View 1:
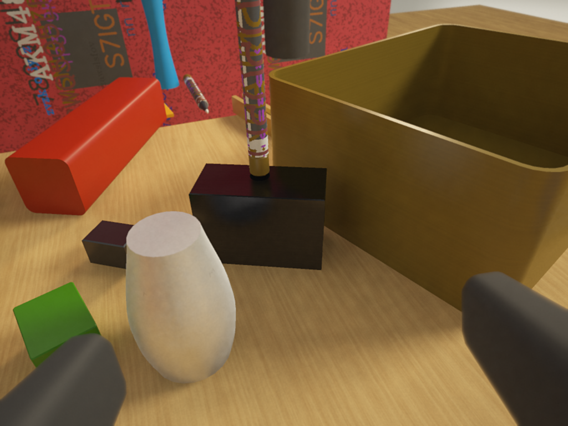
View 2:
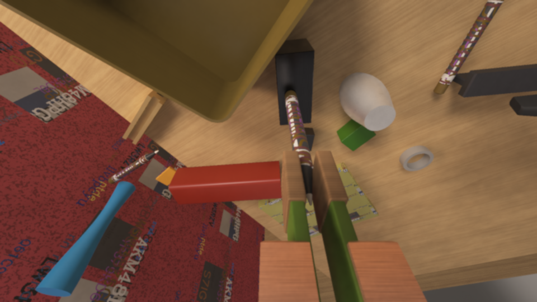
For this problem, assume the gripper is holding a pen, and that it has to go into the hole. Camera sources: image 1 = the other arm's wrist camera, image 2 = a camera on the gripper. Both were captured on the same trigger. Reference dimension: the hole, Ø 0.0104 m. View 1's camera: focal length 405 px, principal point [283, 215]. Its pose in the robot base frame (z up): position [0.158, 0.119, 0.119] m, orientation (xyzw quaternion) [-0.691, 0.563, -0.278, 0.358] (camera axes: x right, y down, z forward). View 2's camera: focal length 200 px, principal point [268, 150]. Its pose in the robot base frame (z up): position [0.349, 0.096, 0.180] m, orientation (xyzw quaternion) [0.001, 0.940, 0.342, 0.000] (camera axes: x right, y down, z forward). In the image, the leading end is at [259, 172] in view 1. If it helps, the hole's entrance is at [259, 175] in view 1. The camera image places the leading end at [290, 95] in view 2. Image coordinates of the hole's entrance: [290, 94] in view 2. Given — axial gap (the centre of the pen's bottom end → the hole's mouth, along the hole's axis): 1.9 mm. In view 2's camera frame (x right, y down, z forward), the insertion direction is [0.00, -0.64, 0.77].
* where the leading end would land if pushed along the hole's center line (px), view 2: [290, 94]
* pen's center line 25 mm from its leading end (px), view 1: [256, 126]
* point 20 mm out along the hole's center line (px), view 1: [257, 139]
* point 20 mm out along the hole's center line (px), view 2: [292, 105]
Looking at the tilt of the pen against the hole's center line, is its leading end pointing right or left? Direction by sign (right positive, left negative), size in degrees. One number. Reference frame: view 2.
0.2
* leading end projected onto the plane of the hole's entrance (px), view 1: [259, 175]
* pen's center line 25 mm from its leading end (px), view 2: [293, 109]
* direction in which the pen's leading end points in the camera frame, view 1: [0.03, 0.81, 0.59]
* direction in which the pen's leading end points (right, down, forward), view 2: [0.00, -0.65, 0.76]
